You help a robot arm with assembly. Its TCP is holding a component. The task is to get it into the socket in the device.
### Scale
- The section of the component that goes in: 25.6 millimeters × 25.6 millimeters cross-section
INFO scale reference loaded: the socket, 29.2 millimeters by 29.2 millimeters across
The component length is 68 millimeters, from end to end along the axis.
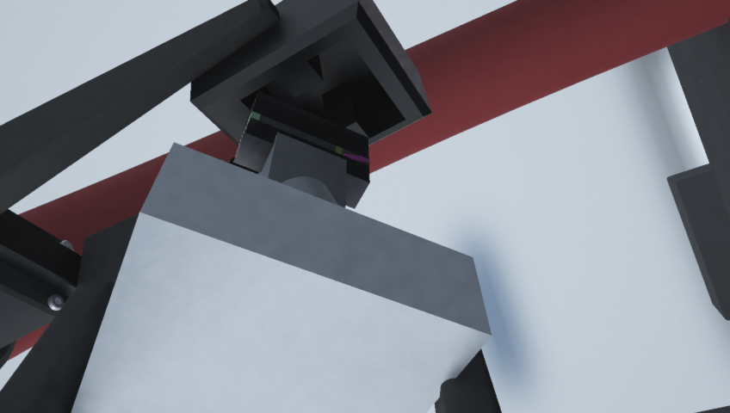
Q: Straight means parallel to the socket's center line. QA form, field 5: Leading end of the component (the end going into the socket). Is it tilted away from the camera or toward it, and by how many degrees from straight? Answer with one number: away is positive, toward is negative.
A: 14°

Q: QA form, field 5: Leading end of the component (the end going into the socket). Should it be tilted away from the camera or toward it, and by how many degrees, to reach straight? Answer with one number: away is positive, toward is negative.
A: -14°

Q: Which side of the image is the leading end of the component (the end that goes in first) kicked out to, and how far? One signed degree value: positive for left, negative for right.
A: -7°

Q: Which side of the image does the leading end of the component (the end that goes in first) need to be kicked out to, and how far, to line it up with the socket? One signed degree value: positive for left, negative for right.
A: 7°

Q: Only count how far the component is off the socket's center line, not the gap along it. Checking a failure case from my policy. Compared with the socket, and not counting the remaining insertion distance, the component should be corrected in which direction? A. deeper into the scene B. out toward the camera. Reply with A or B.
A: B

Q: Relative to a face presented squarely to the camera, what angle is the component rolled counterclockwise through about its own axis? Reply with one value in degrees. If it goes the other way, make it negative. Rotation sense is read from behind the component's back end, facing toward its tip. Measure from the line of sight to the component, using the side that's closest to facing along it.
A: -14

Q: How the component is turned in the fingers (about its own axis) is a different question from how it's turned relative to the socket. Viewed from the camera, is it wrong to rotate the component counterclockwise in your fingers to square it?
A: No

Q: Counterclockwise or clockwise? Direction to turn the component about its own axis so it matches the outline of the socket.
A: Clockwise

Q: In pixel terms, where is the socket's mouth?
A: (326, 110)

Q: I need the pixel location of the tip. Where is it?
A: (292, 158)

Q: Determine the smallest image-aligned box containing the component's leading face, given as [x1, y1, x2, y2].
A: [227, 94, 359, 214]

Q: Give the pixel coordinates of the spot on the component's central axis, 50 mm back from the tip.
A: (267, 316)

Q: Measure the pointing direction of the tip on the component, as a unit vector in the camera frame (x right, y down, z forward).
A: [-0.01, -0.57, 0.82]

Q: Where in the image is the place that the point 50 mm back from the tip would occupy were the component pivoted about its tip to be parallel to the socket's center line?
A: (313, 356)

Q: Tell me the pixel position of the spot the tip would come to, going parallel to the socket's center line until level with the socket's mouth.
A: (288, 117)

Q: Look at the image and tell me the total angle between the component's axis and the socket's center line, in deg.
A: 16°
